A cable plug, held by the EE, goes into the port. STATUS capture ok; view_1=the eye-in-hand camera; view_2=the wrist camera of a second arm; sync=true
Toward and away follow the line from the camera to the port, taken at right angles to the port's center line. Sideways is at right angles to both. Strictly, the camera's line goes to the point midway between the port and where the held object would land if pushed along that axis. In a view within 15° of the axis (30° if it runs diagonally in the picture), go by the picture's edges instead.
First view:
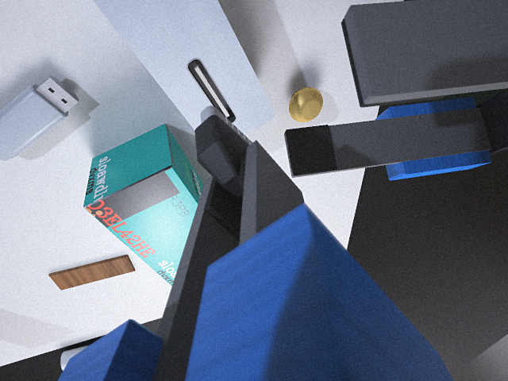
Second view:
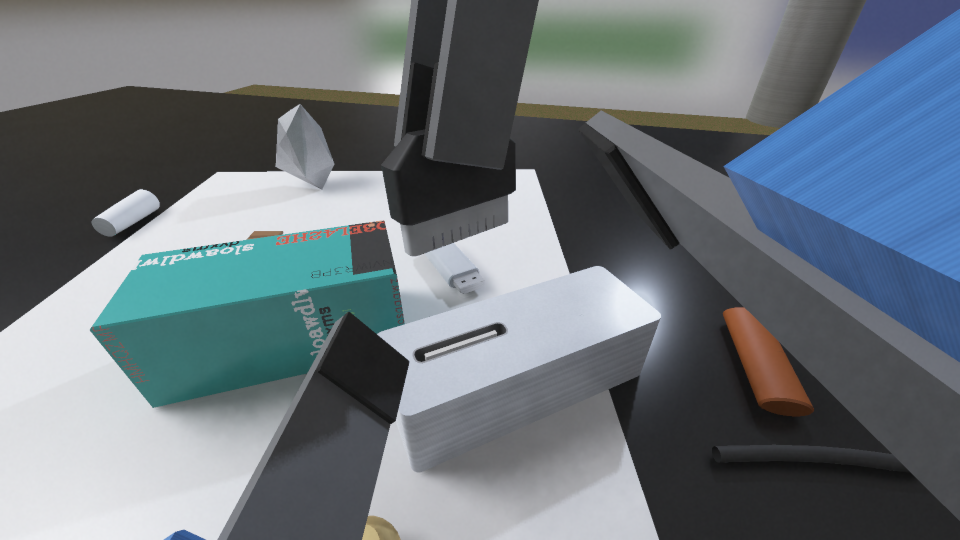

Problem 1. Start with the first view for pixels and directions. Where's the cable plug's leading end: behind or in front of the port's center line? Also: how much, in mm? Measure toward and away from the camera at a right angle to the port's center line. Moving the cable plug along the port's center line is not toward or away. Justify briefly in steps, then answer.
The first view: leading end at [239, 140], port at [213, 94]
The second view: leading end at [459, 235], port at [461, 341]
Let g be the gap along the axis, d the offset away from the first view's camera, and s the offset to the right in the first view
s ≈ 0.8 mm
In the first view it looks 16.4 mm out along the axis: 0.41 g + 0.91 d - 0.01 s = 16.4
In the second view it looks 28.3 mm out along the axis: 0.69 g - 0.18 d - 0.7 s = 28.3
Solving: g = 41.6 mm, d = -0.7 mm
=> In front, 0.7 mm
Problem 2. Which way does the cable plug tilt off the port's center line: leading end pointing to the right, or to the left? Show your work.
Leading end at [239, 140]
10 mm back along its center line: [244, 159]
If it were straight, that would be at [247, 157]
The difference has a component of 3.7 px to the left
At about 3.29 px/mm, that's 3.7 / 3.29 = 1.1 mm
Its rear end leans asin(1.1 / 10) = 6° that way, so its leading end points to the right
=> Right
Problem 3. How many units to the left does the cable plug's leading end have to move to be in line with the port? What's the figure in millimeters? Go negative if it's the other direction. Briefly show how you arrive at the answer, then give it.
Leading end at [239, 140], port at [213, 94]
Gap along the axis ≈ 41.7 mm
Pushed straight in, it lands at [214, 92]
Its miss has a component of 1.9 px to the right
Scale that way ≈ 2.33 px/mm
Offset = 1.9 / 2.33 = 0.8 mm
=> 0.8
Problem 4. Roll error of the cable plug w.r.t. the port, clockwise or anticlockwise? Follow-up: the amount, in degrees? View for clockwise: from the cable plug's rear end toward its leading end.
Anticlockwise, 12°
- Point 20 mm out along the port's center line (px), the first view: [223, 114]
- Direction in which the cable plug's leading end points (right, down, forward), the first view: [-0.19, -0.67, 0.72]
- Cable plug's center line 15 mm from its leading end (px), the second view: [455, 181]
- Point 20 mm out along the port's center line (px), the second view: [459, 295]
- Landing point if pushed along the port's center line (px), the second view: [463, 342]
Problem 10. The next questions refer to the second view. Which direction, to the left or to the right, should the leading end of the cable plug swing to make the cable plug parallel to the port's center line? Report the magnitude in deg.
Left, 3°
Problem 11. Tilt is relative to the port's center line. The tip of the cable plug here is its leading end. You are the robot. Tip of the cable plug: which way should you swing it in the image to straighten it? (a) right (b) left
b
